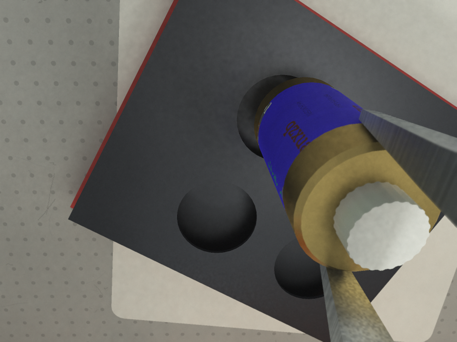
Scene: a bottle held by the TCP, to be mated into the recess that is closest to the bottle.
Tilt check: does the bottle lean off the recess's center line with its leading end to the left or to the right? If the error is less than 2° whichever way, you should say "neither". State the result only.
left

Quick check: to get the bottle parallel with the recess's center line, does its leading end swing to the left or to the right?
right

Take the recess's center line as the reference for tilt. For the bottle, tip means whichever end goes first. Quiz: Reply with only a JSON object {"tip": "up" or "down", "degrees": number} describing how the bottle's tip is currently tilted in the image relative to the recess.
{"tip": "up", "degrees": 8}

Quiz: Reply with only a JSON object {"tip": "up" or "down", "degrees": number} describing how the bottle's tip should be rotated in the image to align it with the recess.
{"tip": "down", "degrees": 8}

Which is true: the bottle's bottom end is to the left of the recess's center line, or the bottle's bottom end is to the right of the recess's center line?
right
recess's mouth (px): (280, 119)
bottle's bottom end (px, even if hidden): (299, 122)
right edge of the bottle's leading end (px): (340, 121)
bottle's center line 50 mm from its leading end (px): (328, 160)
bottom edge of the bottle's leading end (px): (295, 160)
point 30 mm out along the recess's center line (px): (289, 130)

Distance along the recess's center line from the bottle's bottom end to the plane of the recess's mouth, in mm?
Can't tell exactly when looking along the axis: probably 13 to 37 mm. A side view would settle it.
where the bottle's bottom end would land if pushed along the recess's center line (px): (292, 115)
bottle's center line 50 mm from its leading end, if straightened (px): (323, 145)
